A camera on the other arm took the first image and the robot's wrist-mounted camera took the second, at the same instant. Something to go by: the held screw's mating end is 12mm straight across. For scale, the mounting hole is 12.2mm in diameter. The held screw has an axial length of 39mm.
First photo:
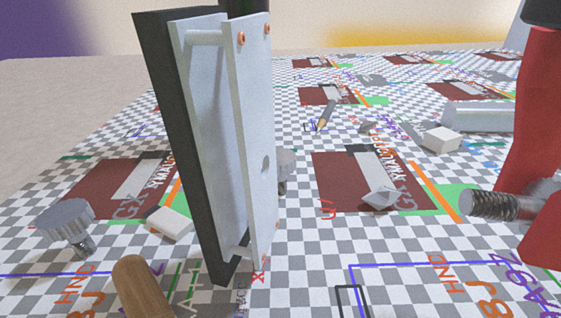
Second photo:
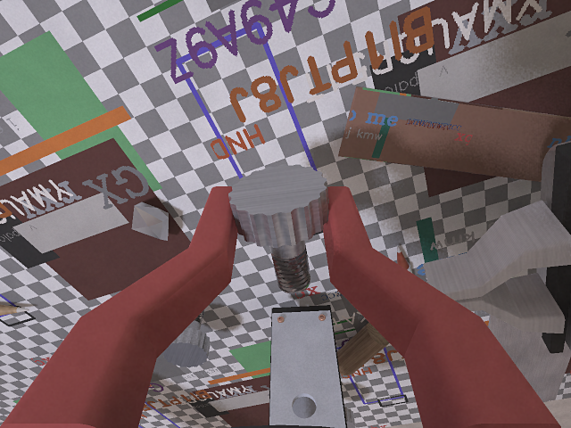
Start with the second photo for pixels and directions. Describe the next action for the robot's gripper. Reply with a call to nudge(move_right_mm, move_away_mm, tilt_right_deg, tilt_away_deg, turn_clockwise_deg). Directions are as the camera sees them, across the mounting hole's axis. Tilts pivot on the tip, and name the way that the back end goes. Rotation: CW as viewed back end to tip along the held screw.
nudge(-0.1, -2.4, 4, -3, 0)

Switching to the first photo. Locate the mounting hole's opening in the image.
(265, 167)

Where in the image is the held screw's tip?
(464, 201)

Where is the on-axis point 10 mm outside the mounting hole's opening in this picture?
(284, 170)

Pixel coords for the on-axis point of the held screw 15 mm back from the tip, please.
(505, 207)

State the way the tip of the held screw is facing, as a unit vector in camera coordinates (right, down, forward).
[-0.98, -0.13, 0.17]

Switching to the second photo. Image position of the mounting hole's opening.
(304, 405)

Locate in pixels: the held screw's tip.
(294, 282)

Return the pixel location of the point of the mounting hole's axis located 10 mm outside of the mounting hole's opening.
(303, 395)

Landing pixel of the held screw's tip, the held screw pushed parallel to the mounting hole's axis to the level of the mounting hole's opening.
(303, 400)

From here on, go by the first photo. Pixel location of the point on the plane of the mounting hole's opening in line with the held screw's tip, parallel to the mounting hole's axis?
(265, 171)

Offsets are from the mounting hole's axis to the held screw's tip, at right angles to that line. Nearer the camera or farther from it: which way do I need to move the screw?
Nearer the camera.
